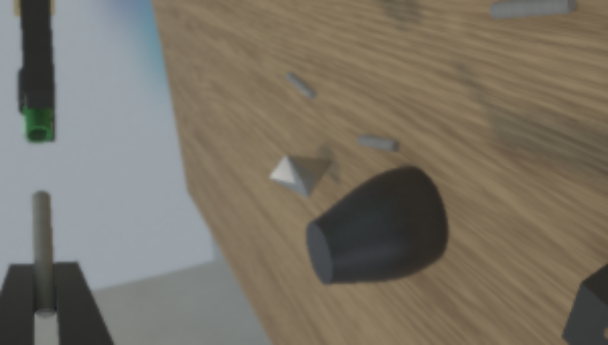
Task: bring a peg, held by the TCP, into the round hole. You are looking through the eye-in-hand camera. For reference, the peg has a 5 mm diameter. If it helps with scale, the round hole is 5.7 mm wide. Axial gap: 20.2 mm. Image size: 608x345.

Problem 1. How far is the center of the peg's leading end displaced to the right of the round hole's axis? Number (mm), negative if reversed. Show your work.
Tip at [40, 194], round hole at [38, 135]
Gap along the axis ≈ 20.2 mm
Pushed straight in, it lands at [38, 135]
Its miss has a component of 0.2 px to the left
Scale that way ≈ 3.53 px/mm
Offset = 0.2 / 3.53 = 0.1 mm
Answer: -0.1
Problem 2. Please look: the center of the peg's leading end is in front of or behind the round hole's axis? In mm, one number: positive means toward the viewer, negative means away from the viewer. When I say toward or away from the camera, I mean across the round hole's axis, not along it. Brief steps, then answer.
Tip at [40, 194], round hole at [38, 135]
Gap along the axis ≈ 20.2 mm
Pushed straight in, it lands at [38, 135]
Its miss has a component of 0.0 px toward the viewer
Scale that way ≈ 2.19 px/mm
Offset = 0.0 / 2.19 = 0.0 mm
Answer: 0.0
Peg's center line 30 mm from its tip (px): [45, 298]
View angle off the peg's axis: 57°
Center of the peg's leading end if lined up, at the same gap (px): [41, 194]
